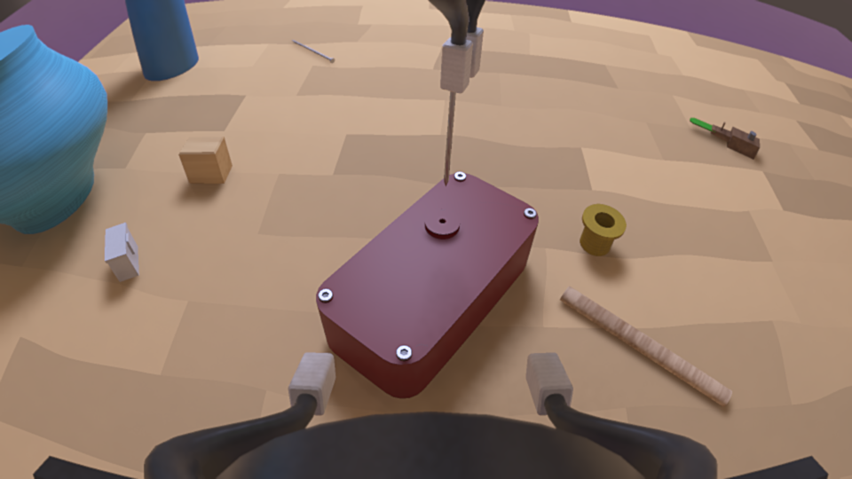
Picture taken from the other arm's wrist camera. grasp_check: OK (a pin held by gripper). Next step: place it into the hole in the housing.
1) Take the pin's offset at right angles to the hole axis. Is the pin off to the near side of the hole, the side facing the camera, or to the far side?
near

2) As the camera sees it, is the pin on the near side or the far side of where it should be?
the near side

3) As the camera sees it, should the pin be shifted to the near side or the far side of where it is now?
the far side
